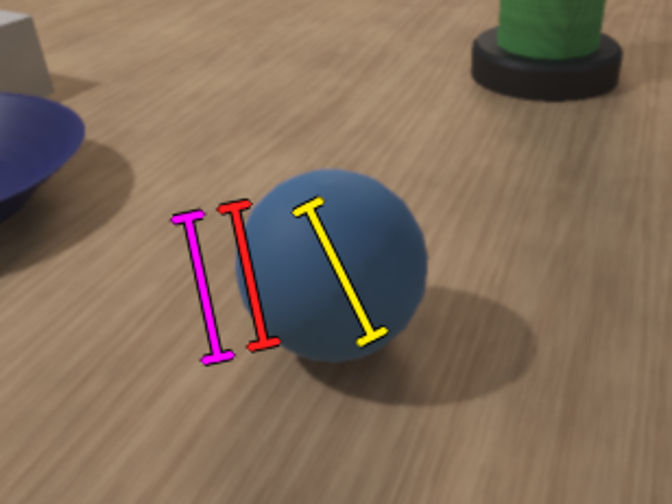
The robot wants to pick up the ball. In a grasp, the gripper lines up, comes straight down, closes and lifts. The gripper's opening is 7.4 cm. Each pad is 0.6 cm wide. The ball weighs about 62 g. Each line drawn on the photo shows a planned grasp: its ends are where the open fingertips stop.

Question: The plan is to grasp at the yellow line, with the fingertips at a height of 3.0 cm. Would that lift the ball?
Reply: Yes
